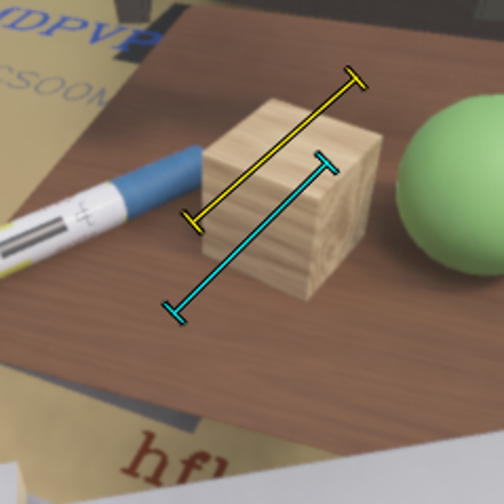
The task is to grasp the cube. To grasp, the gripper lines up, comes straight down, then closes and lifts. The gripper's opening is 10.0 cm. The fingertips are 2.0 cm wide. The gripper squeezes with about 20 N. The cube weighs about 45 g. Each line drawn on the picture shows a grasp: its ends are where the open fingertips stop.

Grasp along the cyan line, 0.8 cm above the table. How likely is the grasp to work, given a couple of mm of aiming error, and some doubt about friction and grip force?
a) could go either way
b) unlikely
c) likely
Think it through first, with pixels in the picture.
Open fingertips: [174, 313] and [326, 163]
Way in: clear.
The fingers overlap it by 3.4 cm from their tips.
Width at the pads: 4.2 cm
Once gripped, the pads press on it head-on.
Weight: about 45 g
Center of mass: [288, 197], 0.7 cm horizontally from the middle of where it's gripped
The pads can hold that.
Answer: c
